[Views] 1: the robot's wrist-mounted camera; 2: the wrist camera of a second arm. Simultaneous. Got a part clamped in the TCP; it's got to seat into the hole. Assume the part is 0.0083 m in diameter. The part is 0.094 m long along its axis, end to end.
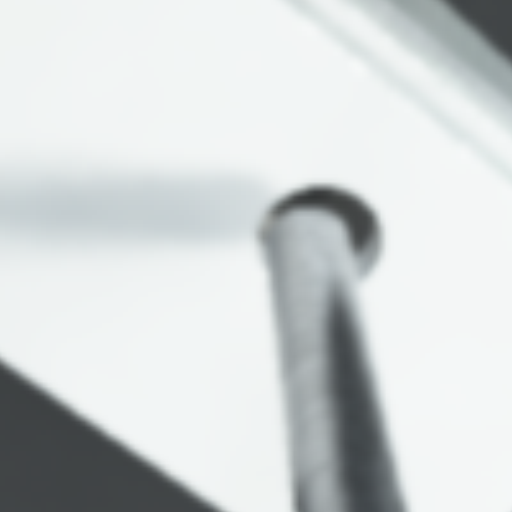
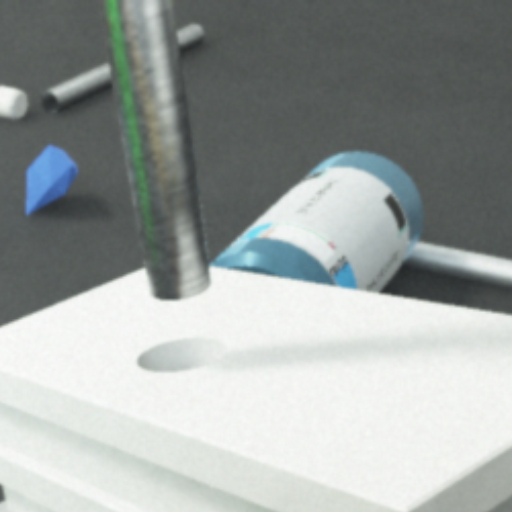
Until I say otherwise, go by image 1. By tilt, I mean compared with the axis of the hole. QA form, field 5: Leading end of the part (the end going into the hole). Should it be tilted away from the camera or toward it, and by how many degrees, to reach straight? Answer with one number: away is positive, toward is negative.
-7°
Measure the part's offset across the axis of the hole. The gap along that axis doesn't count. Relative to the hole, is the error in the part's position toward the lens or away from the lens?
Toward the lens
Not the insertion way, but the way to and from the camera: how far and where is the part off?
5 mm too close to the camera
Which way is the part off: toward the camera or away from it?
Toward the camera, 5 mm.
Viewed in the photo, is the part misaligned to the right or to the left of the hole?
Left
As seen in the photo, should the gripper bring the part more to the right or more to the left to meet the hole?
It should bring it more to the right.
